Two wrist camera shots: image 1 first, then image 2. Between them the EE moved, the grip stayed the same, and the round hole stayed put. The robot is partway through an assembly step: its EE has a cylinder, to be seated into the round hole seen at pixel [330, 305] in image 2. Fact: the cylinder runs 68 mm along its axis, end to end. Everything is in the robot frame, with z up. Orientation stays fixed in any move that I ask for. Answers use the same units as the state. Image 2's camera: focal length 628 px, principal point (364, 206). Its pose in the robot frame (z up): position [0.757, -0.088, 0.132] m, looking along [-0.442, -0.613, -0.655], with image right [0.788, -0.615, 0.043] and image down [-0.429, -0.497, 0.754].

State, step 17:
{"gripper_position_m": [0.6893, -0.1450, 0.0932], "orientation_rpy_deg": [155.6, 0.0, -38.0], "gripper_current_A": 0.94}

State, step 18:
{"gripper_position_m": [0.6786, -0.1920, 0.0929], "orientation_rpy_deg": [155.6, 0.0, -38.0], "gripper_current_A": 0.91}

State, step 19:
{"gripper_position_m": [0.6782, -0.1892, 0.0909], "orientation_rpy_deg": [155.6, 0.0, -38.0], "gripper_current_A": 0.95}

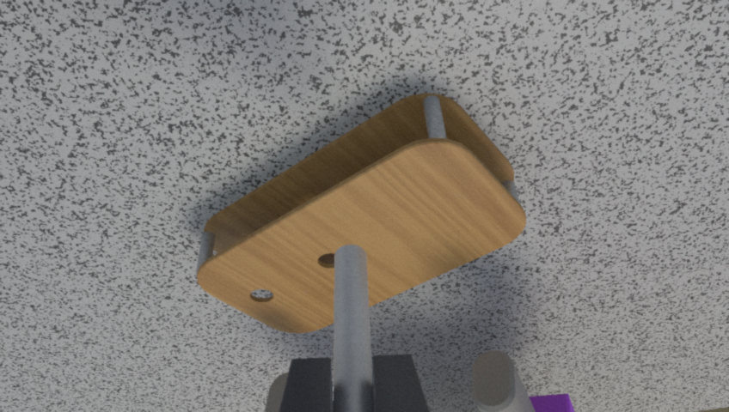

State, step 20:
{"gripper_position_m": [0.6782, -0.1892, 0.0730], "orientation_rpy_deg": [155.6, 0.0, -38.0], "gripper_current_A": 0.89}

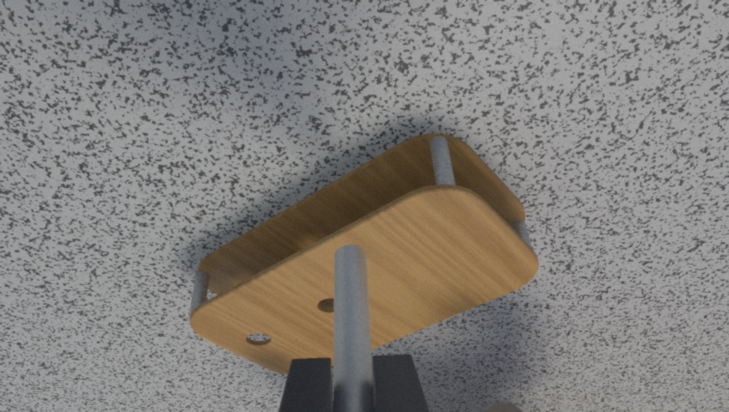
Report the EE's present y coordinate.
-0.1892
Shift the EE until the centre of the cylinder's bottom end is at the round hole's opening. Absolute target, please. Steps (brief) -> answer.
Now at [0.6782, -0.1892, 0.0730]
Move by [-0.0304, -0.0279, -0.0104]
x: 0.6782 - 0.0304 = 0.6478
y: -0.1892 - 0.0279 = -0.2171
z: 0.0730 - 0.0104 = 0.0626
=> [0.6478, -0.2171, 0.0626]
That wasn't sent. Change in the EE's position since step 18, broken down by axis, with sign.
[-0.0004, 0.0028, -0.0199]
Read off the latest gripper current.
0.89 A
